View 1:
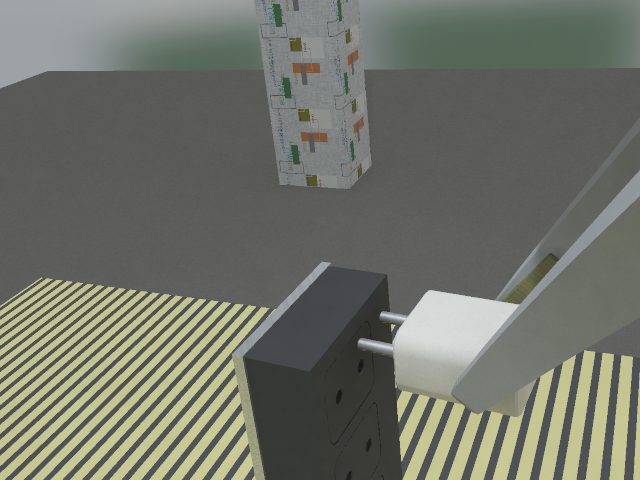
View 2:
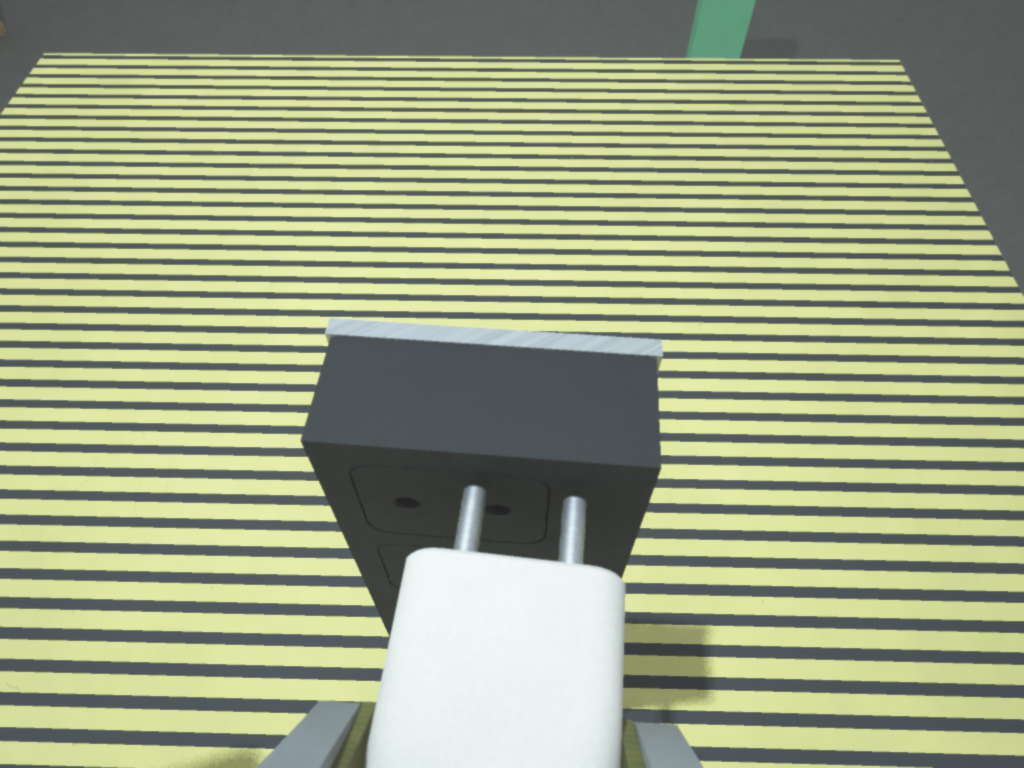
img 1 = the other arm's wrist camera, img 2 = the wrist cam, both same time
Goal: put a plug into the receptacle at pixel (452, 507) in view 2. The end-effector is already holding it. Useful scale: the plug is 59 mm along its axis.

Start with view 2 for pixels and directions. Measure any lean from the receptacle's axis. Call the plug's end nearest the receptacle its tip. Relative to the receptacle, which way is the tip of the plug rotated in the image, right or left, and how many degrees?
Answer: Right, 2 degrees
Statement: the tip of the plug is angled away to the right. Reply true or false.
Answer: true
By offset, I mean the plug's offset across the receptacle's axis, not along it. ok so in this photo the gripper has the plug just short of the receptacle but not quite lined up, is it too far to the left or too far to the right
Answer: too far to the right
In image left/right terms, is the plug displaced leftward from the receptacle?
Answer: No
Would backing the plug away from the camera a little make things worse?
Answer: No
